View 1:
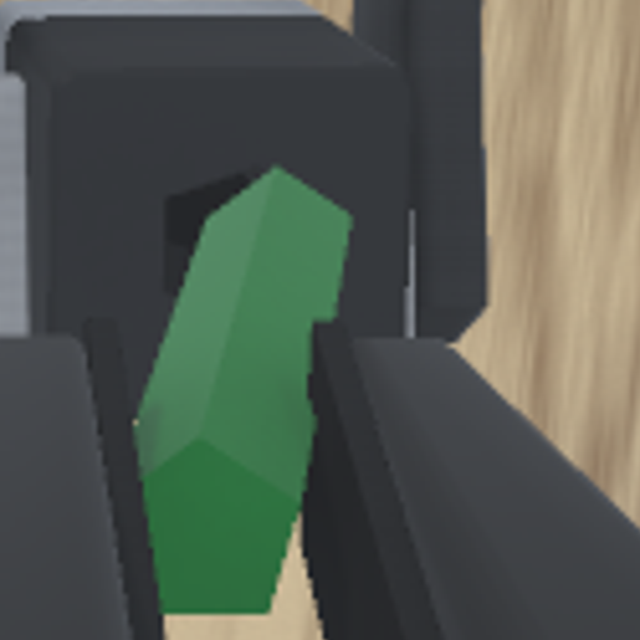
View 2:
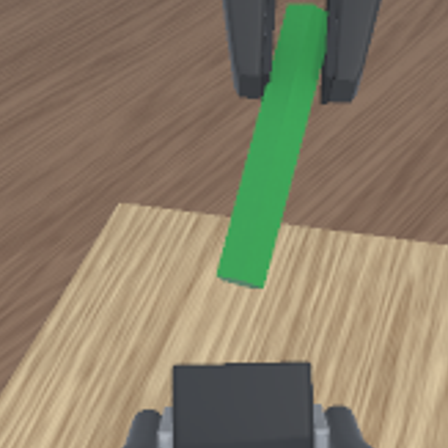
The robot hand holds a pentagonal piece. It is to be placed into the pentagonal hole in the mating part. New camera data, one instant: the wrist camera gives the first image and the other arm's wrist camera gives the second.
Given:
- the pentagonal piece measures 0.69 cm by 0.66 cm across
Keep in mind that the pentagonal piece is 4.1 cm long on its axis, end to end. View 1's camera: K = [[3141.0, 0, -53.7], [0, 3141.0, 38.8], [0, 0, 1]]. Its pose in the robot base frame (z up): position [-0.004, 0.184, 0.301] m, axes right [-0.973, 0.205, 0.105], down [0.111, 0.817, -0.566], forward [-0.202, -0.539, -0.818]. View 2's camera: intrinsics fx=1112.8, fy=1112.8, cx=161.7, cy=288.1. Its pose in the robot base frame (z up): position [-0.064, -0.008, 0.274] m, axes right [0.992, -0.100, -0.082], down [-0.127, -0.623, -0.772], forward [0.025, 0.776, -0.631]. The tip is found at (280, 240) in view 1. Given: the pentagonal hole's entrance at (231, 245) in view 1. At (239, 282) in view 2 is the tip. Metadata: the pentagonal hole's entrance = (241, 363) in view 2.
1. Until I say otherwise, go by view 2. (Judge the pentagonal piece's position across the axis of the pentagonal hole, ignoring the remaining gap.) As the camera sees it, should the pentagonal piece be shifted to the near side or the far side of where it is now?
the far side
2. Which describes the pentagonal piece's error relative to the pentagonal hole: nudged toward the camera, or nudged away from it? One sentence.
It's nudged toward the camera.
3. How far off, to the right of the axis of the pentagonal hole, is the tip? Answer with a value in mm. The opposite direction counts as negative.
0.0
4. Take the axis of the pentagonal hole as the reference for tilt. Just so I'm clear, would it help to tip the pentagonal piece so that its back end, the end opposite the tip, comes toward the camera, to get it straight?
Yes
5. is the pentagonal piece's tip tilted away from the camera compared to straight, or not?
no
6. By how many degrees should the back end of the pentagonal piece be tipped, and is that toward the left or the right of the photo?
16°, toward the left.
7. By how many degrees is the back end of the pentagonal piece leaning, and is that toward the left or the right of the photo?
16°, toward the right.
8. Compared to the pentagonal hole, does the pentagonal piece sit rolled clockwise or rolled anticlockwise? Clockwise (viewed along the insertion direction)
anticlockwise
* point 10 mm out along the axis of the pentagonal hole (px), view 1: (273, 292)
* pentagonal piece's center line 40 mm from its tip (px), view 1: (205, 530)
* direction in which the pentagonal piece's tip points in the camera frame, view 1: [0.17, -0.20, 0.97]
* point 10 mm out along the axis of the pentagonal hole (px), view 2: (239, 293)
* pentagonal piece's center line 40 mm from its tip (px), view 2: (309, 16)
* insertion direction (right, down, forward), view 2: [0.02, 1.00, -0.08]
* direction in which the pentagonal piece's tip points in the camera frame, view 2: [-0.26, 0.96, -0.09]
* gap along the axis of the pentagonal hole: 11.3 mm
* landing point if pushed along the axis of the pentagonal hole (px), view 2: (241, 363)
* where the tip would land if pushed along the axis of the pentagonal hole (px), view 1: (232, 190)
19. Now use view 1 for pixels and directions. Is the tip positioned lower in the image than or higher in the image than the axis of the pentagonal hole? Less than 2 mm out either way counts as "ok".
higher
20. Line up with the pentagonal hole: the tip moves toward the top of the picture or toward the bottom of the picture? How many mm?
down, 2.9 mm
